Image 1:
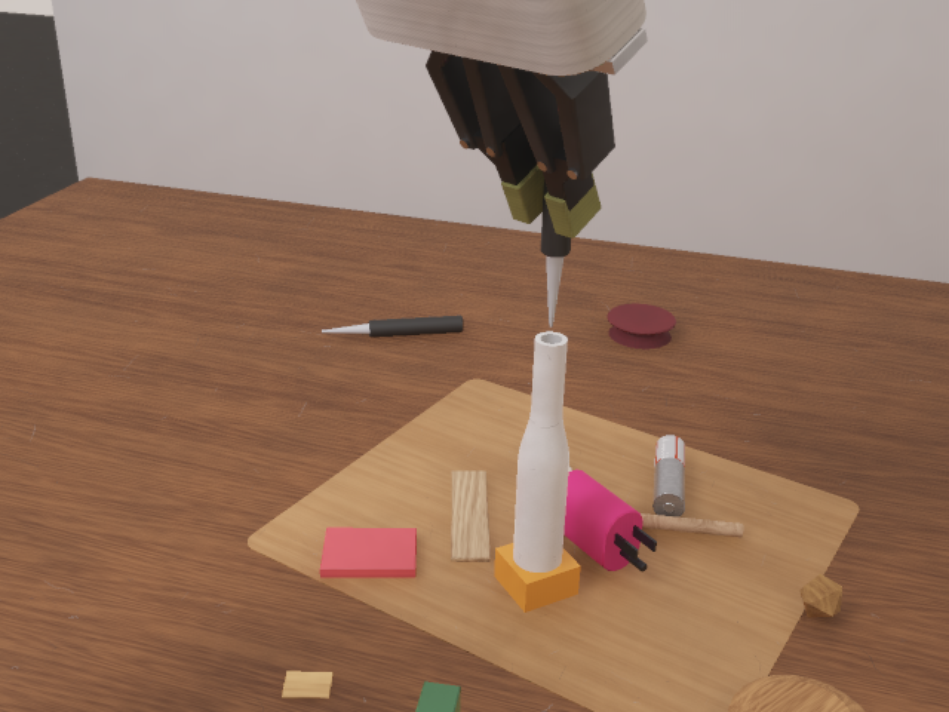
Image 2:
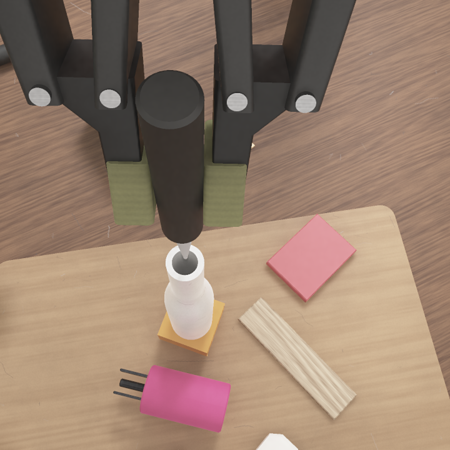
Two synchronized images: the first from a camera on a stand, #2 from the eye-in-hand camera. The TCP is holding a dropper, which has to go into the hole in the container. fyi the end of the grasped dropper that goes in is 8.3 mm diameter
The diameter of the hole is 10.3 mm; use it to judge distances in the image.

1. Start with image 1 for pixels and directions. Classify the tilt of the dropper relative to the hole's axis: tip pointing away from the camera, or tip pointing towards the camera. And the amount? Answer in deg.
Towards, 0.1°
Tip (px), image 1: (550, 326)
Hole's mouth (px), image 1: (551, 338)
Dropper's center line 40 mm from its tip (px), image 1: (555, 244)
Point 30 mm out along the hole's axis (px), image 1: (555, 278)
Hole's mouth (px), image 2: (184, 262)
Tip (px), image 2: (185, 257)
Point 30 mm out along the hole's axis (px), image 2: (182, 238)
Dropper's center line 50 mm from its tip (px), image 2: (180, 208)
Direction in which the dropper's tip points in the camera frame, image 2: [-0.04, 0.35, 0.94]
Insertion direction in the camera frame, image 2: [-0.04, 0.35, 0.94]
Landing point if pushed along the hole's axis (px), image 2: (186, 261)
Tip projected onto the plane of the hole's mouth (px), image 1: (550, 338)
